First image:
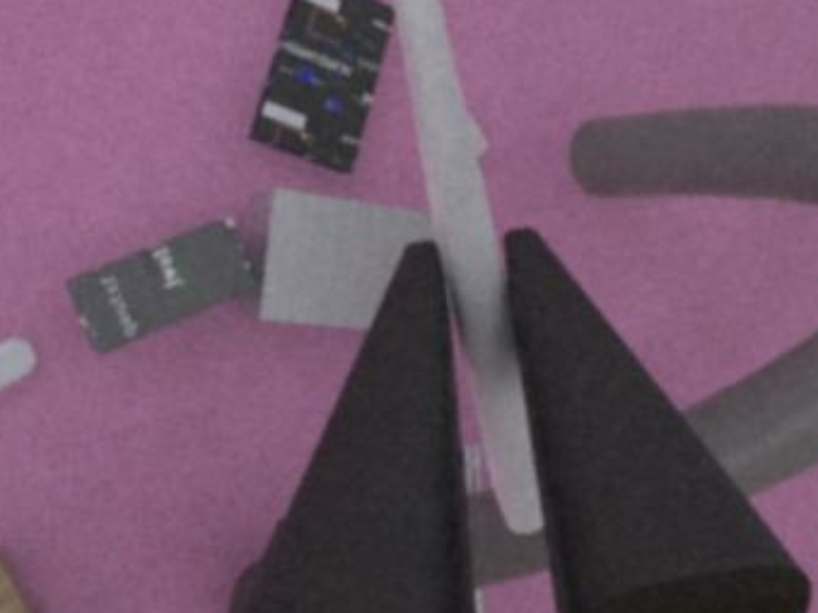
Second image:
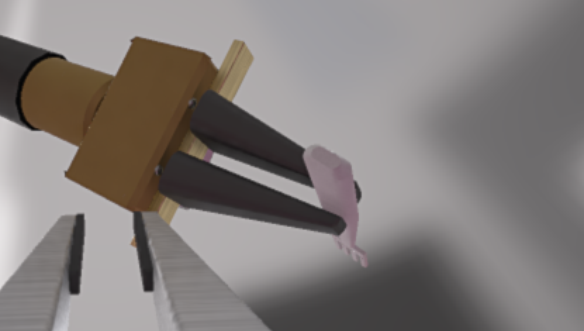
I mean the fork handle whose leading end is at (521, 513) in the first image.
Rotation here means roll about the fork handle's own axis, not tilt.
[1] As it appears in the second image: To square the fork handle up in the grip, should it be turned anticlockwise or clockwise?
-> anticlockwise

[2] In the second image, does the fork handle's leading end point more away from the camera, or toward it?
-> toward

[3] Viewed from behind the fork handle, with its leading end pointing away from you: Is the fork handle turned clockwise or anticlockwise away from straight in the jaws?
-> anticlockwise

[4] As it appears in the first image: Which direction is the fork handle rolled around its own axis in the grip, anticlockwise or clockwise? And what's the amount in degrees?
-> anticlockwise, 12 deg

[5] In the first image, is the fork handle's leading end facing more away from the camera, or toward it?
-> away
